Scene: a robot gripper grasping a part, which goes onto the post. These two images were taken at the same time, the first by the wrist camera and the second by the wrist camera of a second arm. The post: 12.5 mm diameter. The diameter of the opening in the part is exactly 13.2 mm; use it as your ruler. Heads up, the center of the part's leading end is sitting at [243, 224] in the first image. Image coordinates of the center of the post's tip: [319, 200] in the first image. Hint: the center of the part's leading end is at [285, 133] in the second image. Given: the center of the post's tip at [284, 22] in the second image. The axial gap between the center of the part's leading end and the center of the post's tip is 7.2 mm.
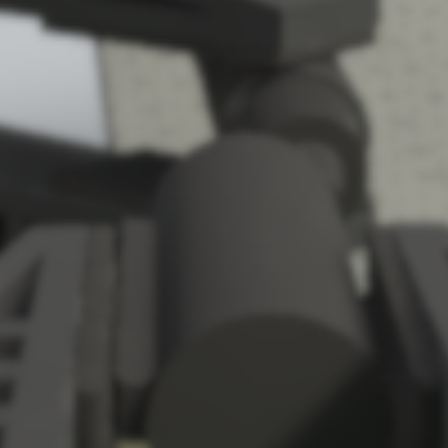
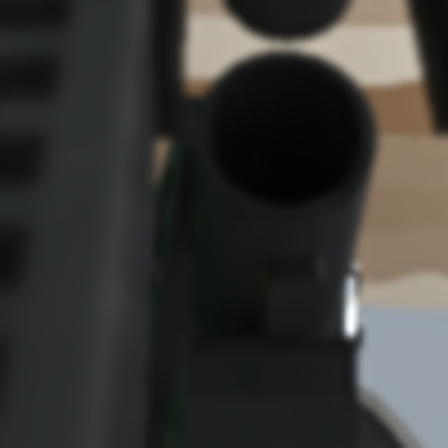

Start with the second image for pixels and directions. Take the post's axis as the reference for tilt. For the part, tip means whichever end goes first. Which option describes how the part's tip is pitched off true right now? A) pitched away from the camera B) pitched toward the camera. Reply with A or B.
A

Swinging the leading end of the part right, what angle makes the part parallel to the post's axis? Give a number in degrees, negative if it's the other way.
-1

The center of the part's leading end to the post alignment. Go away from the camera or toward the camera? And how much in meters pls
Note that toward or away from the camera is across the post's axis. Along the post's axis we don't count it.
Away, 0.007 m

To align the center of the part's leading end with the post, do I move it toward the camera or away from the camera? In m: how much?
Away, 0.007 m

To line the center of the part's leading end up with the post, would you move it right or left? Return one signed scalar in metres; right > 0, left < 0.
-0.001

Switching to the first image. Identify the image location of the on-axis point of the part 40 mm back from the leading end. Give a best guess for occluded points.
[265, 396]

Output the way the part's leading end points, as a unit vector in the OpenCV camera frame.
[-0.03, -0.35, 0.94]

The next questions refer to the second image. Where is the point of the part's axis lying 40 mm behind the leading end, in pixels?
[270, 279]

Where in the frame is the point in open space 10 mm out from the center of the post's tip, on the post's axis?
[282, 66]

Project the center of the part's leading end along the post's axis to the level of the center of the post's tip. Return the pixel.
[287, 103]

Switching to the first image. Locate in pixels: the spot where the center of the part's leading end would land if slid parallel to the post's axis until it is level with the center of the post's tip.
[237, 201]
